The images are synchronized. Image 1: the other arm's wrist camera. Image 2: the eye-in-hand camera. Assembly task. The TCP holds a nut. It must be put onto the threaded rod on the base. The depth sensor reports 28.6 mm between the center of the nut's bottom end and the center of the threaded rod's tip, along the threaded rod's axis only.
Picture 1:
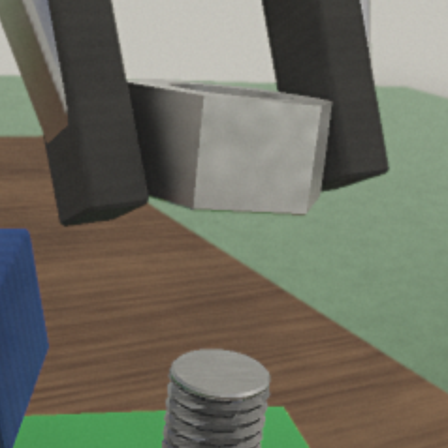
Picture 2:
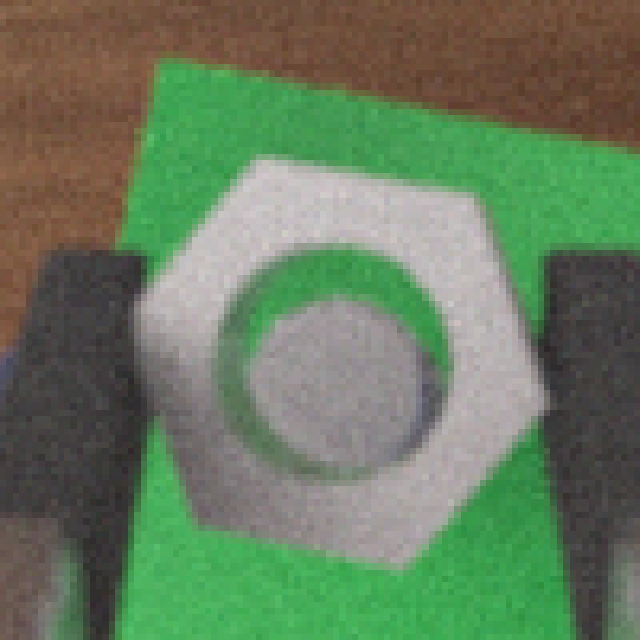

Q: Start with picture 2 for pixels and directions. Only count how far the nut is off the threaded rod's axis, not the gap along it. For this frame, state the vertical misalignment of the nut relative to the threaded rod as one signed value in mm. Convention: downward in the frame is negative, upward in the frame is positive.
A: +1 mm
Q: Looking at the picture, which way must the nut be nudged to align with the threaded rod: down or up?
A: Down
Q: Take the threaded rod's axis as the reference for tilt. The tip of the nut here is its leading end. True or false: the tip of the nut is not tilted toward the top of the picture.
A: False
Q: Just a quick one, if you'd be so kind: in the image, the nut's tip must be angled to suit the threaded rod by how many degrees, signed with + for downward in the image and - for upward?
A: +5°
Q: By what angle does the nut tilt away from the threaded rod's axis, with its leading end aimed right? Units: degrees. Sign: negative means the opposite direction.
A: 2
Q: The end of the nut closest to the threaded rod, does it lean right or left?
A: It leans right.
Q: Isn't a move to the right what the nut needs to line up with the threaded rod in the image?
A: No
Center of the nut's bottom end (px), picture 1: [220, 193]
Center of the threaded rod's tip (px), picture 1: [221, 370]
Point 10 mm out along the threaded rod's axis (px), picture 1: [228, 310]
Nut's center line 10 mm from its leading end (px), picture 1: [228, 118]
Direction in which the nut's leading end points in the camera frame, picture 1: [-0.11, 0.94, 0.31]
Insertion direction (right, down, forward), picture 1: [-0.12, 0.91, 0.40]
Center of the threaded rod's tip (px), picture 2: [336, 388]
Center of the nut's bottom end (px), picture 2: [357, 356]
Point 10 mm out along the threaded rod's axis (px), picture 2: [323, 383]
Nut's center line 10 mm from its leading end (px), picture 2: [338, 361]
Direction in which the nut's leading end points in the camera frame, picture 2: [0.13, 0.03, 0.99]
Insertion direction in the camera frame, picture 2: [0.10, 0.12, 0.99]
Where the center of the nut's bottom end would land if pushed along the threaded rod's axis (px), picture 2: [387, 374]
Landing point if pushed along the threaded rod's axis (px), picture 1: [198, 377]
